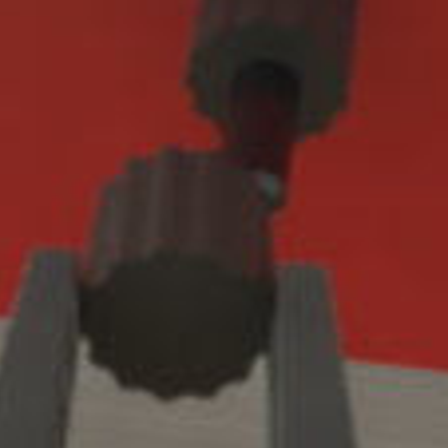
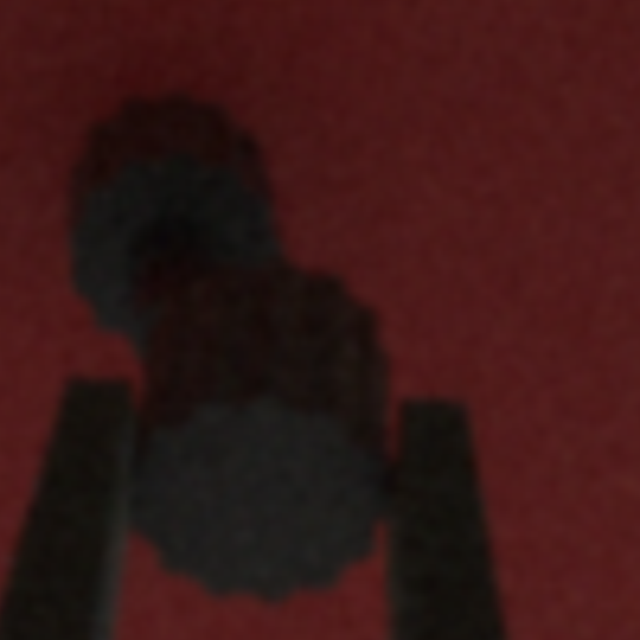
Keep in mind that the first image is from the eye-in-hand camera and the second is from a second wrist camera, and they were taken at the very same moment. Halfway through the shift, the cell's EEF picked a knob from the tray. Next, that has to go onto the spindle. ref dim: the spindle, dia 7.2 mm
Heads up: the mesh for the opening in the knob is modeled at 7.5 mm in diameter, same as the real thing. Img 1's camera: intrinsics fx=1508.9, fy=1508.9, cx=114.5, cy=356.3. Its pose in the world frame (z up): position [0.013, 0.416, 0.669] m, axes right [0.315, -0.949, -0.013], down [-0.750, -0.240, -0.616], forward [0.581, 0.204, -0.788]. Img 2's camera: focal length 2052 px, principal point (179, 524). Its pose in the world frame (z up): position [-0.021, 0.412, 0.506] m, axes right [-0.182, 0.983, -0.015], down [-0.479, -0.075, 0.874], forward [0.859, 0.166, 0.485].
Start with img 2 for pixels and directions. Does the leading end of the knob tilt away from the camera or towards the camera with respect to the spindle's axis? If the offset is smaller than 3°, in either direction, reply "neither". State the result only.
towards
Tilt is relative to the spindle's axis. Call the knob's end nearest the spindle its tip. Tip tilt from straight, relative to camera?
11° toward the camera.
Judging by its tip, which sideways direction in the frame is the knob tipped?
Right
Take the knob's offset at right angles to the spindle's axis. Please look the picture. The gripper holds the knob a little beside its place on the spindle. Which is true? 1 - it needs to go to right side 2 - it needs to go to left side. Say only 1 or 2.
2
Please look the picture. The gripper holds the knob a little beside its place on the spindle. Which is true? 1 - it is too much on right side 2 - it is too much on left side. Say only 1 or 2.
1
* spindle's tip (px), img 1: (247, 205)
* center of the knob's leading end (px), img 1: (182, 221)
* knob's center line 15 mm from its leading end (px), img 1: (175, 322)
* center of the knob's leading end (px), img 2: (267, 359)
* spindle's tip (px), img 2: (181, 345)
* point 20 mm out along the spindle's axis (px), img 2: (191, 476)
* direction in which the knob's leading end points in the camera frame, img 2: [0.07, -0.65, 0.76]
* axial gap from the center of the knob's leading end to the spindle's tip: 2.8 mm
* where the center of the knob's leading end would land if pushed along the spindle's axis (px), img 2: (264, 342)
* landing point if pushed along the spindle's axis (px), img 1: (186, 199)
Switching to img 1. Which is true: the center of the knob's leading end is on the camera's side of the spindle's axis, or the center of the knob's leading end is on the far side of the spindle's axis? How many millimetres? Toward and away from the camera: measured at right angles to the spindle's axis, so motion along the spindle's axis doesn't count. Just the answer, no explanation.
far side, 0.7 mm
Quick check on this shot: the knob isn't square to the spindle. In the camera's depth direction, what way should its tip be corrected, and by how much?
Toward the camera, 12°
